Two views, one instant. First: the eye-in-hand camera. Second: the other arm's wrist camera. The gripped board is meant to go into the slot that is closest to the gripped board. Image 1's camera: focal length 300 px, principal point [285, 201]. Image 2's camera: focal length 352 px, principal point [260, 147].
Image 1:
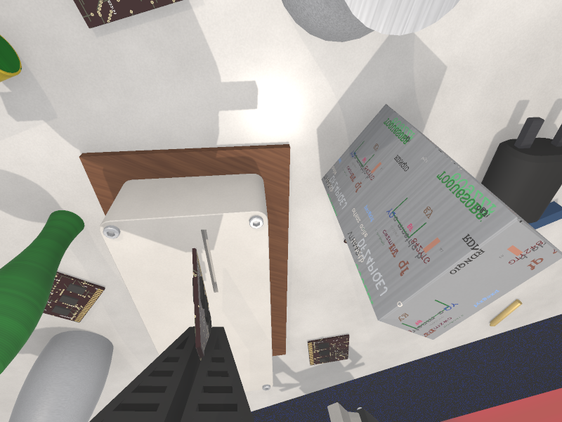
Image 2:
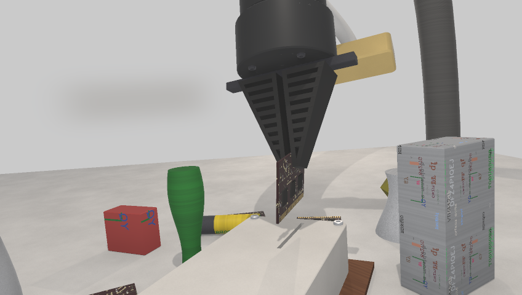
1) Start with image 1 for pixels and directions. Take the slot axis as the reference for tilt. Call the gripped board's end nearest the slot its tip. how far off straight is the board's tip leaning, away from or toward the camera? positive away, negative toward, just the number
-5.5°
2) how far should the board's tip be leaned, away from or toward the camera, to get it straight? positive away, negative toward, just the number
+5.5°
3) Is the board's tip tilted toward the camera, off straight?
Yes.
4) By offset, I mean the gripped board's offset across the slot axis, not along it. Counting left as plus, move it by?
-3.4 mm
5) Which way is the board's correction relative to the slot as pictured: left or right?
Right
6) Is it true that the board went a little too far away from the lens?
No
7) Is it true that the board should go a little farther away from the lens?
Yes
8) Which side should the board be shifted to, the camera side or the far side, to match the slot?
The far side, 6.0 mm.
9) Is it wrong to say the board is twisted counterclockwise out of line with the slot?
Yes
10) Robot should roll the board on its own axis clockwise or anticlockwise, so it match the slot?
anticlockwise
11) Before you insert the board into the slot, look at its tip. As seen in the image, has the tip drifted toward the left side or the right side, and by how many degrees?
The left side, 8.9 degrees
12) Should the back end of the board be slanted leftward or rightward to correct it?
It should be slanted leftward.
